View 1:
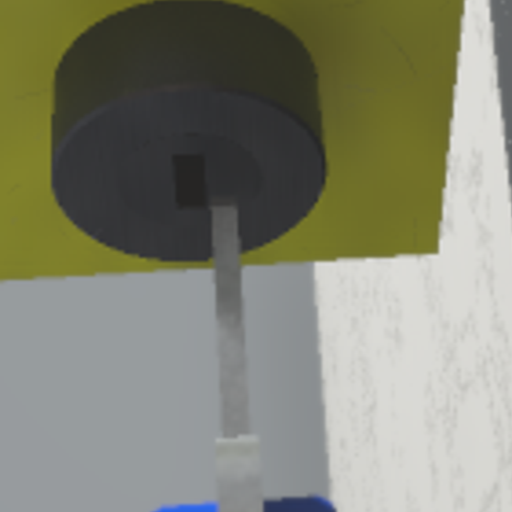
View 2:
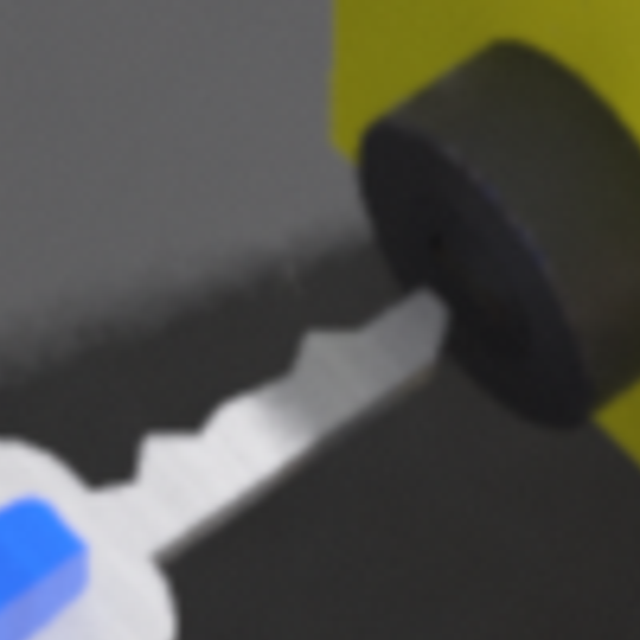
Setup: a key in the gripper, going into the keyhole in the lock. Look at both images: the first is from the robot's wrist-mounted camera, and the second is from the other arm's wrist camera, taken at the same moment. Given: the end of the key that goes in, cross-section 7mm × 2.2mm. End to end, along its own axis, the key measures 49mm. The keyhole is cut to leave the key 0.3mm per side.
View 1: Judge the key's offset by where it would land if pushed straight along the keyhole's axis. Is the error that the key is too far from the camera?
Yes
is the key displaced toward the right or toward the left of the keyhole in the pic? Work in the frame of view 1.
toward the right
